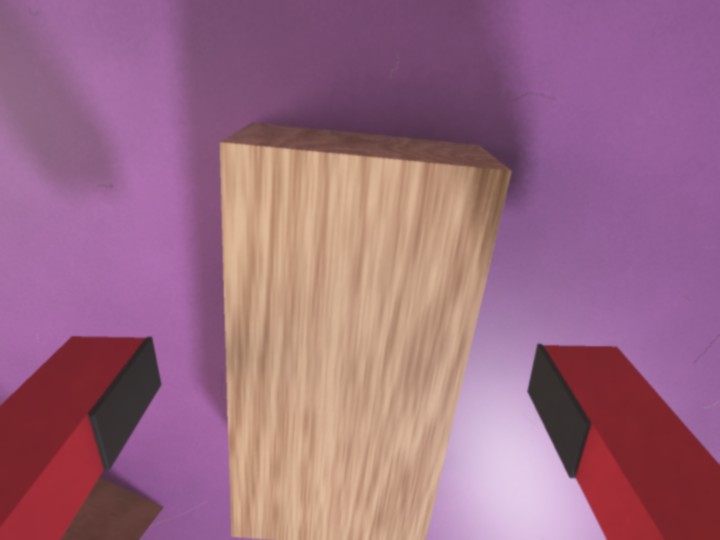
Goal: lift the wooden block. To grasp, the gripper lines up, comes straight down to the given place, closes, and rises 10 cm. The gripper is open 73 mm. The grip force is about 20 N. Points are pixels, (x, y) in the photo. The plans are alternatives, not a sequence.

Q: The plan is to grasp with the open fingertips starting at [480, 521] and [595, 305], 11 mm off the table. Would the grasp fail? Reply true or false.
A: true

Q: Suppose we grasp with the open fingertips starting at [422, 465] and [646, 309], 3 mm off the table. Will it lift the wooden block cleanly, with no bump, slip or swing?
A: No.

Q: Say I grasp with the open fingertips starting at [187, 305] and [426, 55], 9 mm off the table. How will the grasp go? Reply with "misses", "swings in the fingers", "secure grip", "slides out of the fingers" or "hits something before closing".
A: slides out of the fingers

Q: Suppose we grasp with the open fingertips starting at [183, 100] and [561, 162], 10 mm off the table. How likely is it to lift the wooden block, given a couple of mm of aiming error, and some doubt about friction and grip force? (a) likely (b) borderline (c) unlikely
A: b
